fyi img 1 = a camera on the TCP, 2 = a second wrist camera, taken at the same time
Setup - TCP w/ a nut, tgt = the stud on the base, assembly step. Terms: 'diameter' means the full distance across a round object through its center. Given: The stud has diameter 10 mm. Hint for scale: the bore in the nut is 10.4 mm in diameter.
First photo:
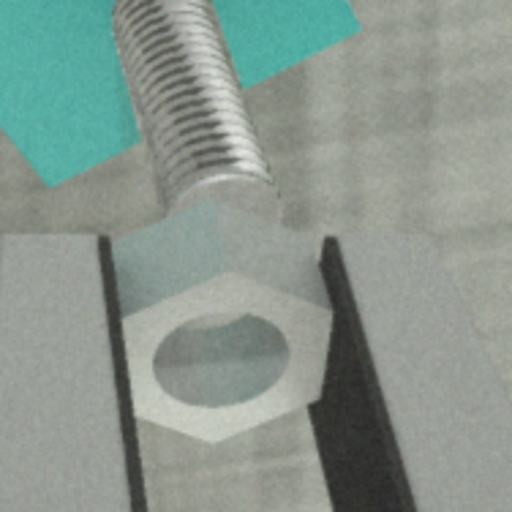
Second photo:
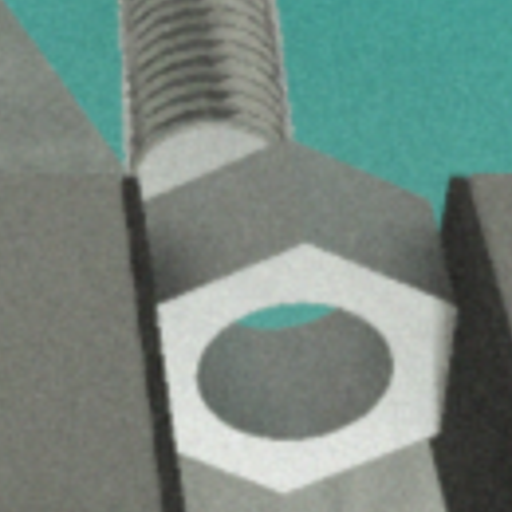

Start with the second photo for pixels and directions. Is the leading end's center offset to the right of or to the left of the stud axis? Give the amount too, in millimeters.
3.1 mm right
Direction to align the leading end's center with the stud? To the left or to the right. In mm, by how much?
3.1 mm left
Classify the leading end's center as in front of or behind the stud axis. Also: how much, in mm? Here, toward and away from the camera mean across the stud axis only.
0.1 mm in front
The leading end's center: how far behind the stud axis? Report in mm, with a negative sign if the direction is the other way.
-0.1
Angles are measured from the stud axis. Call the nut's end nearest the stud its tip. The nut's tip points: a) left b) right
a
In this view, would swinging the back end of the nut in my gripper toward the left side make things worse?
No
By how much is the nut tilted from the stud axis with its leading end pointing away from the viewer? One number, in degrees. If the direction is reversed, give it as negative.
-1
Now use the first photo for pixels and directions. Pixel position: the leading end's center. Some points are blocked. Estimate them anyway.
(203, 283)
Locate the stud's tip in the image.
(225, 220)
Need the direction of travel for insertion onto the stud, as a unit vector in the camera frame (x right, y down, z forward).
[-0.06, -0.60, 0.80]
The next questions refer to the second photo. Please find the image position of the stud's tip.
(212, 188)
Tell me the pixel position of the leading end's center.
(275, 261)
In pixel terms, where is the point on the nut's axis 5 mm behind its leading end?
(286, 325)
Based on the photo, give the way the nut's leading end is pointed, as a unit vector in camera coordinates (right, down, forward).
[0.02, -0.59, 0.81]
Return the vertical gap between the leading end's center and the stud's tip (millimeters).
6.6
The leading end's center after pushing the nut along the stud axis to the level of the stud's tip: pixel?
(267, 182)
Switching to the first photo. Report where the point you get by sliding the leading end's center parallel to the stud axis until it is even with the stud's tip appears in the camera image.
(187, 227)
